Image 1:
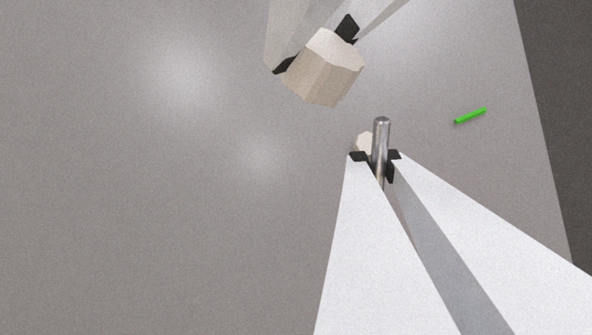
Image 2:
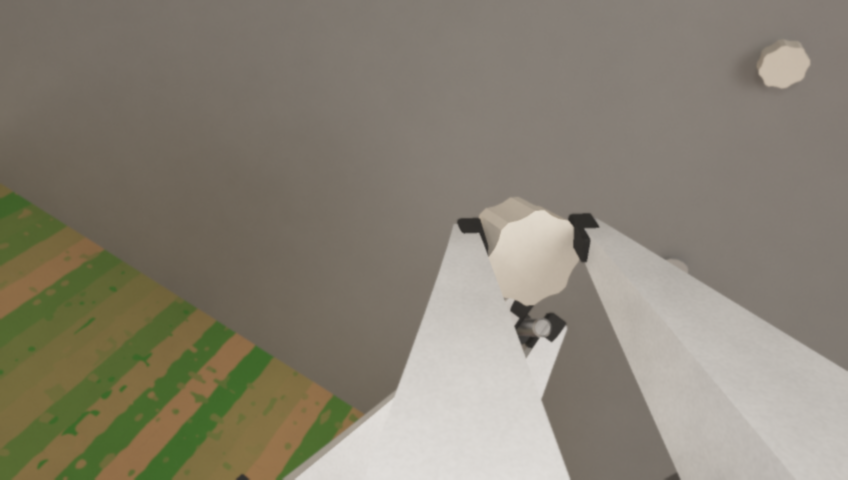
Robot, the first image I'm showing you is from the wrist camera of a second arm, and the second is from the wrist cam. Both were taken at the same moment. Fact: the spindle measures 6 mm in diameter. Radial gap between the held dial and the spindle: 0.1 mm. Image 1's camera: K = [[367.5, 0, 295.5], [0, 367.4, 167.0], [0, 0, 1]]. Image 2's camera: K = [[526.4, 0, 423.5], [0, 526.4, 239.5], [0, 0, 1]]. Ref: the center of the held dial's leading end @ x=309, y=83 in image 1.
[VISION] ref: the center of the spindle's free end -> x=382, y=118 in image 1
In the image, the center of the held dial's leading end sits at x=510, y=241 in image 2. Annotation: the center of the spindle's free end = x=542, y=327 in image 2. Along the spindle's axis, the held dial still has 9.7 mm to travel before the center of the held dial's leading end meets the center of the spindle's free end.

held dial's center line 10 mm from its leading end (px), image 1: x=322, y=60
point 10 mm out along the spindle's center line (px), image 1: x=384, y=91
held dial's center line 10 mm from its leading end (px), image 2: x=524, y=252
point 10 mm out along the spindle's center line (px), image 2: x=551, y=327
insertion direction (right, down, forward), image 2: [-0.03, 0.16, 0.99]
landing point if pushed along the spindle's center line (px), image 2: x=504, y=246
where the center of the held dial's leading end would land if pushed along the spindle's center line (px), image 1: x=310, y=108
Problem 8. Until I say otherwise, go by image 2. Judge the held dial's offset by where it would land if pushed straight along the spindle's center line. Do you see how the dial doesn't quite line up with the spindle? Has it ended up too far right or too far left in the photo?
It's ended up too far left.
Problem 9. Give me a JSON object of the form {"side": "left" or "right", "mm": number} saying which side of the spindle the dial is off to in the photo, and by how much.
{"side": "left", "mm": 11.3}
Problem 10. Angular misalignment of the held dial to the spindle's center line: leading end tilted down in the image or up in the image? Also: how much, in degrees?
26° up
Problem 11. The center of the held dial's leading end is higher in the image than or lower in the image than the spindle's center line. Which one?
higher
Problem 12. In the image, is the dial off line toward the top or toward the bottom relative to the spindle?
Toward the top
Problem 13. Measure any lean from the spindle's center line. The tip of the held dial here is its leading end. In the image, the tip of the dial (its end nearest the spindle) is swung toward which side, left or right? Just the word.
left
